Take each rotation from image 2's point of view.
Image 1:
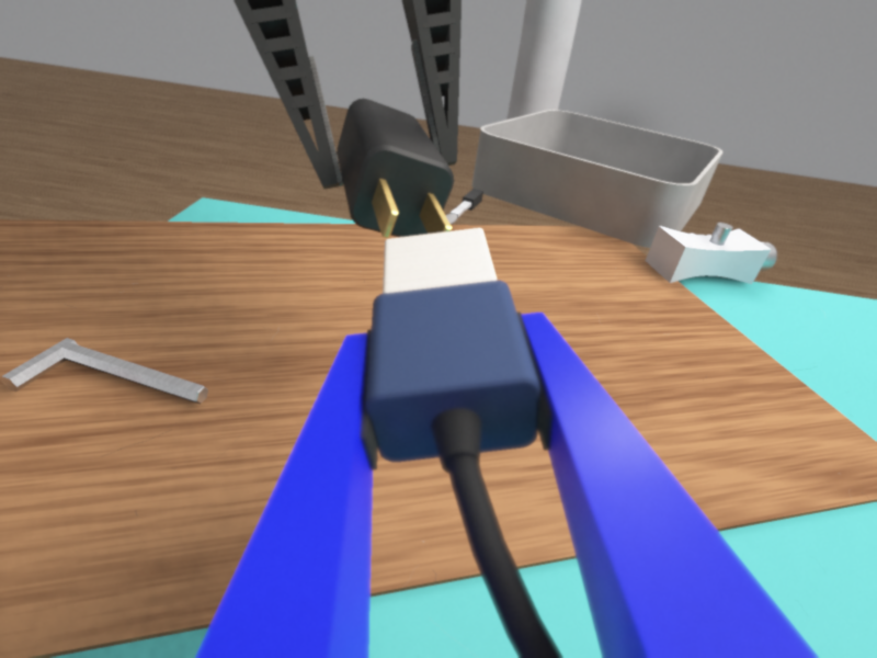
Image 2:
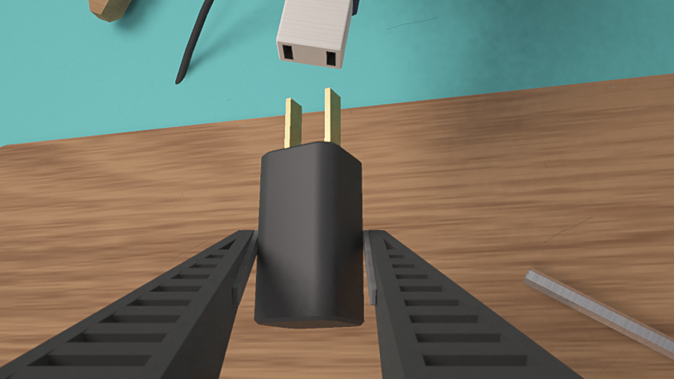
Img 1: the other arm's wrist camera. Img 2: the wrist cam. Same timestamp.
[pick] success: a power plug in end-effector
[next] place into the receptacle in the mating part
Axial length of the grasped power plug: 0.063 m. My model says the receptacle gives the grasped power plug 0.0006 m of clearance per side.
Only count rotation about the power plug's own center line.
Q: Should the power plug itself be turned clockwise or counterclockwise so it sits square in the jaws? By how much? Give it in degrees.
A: clockwise, 28°

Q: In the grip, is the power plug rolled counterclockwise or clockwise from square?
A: counterclockwise
